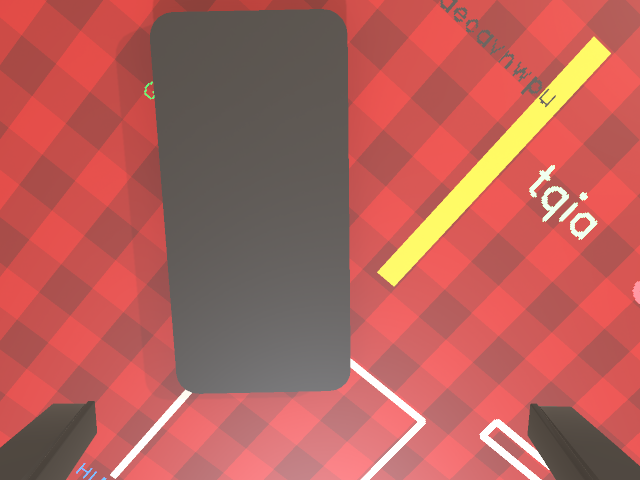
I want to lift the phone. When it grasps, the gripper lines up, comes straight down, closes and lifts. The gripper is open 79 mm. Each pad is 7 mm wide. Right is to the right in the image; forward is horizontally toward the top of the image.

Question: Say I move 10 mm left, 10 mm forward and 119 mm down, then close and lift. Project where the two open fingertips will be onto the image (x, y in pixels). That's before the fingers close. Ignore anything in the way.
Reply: [181, 229] and [393, 231]

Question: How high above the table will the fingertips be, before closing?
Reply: 5 mm

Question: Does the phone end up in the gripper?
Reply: No.

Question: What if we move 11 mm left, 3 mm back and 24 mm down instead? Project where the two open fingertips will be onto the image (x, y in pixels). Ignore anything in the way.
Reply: [84, 373] and [440, 375]

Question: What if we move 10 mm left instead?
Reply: [39, 416] and [471, 419]
